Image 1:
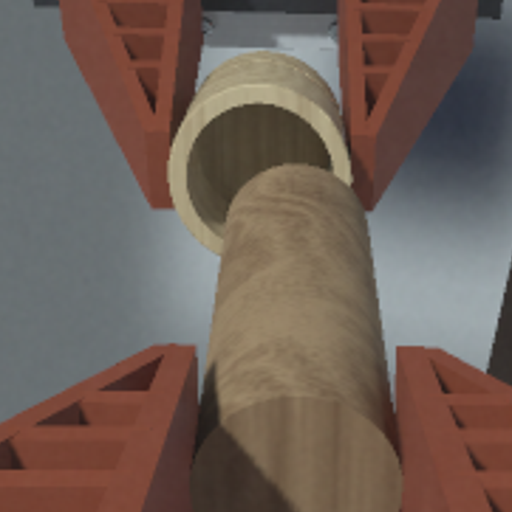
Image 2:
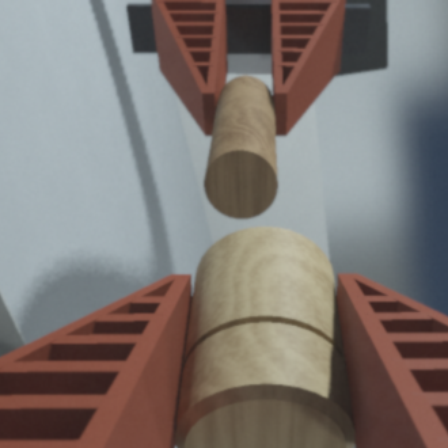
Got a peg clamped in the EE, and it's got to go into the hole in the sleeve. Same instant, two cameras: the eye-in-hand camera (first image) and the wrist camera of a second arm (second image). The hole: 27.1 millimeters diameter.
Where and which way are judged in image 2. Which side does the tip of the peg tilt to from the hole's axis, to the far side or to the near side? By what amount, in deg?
Near side, 6°
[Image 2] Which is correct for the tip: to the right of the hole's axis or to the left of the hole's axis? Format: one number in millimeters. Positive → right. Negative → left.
-6.8
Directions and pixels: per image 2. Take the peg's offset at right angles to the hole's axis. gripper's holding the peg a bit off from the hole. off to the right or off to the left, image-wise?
to the left
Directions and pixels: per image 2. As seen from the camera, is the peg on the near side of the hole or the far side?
near
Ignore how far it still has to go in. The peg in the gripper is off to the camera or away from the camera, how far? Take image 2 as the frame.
To the camera, 0.9 mm.
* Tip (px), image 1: (297, 234)
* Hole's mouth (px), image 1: (260, 178)
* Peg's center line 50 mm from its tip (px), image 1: (297, 383)
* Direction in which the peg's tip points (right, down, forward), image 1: [-0.06, -0.53, 0.85]
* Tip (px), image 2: (241, 186)
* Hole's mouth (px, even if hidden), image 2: (264, 283)
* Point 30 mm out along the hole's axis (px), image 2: (264, 215)
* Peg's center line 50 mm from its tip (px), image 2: (244, 126)
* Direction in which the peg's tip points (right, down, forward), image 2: [0.02, 0.61, -0.79]
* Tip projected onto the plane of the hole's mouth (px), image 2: (236, 279)
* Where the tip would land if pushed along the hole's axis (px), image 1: (297, 173)
